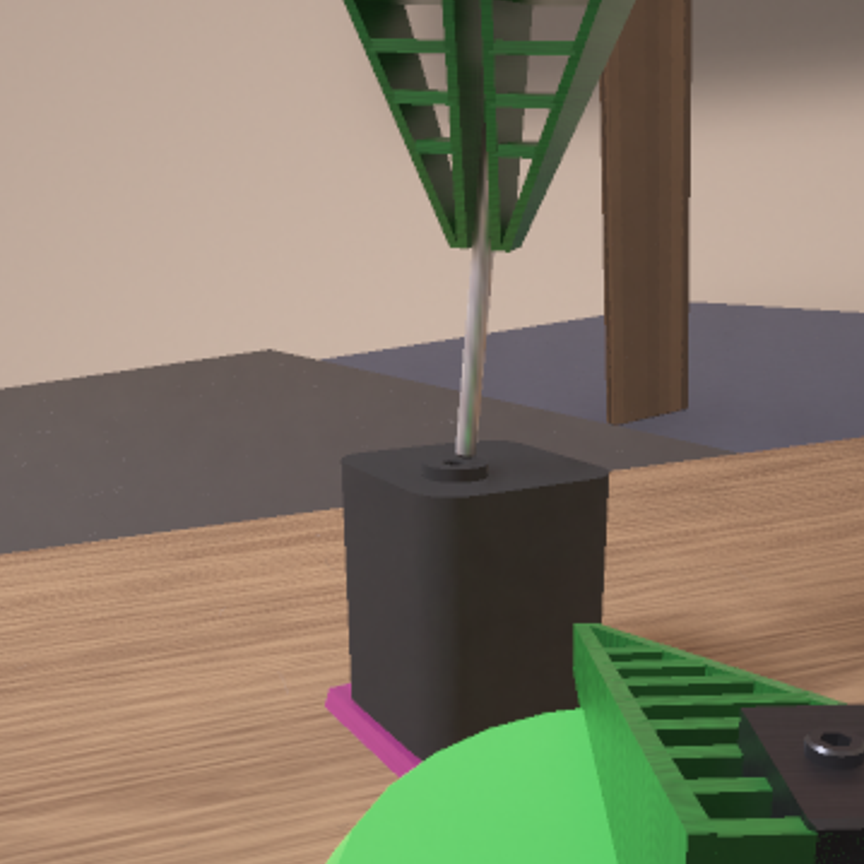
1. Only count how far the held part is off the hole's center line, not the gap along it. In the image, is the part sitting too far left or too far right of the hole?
Right
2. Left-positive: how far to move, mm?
2 mm
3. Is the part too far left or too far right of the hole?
right
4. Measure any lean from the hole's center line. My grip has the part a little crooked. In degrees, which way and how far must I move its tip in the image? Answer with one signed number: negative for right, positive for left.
-4.8°
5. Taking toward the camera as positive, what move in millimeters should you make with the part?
4 mm
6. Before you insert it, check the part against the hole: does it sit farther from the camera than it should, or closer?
Farther
